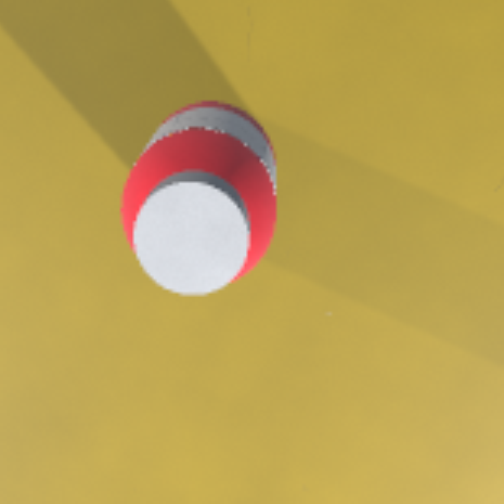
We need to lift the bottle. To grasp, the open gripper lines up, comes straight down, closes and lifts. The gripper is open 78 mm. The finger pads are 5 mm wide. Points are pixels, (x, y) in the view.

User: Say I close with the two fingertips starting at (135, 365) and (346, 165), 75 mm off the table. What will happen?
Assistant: It slips out as the fingers close.
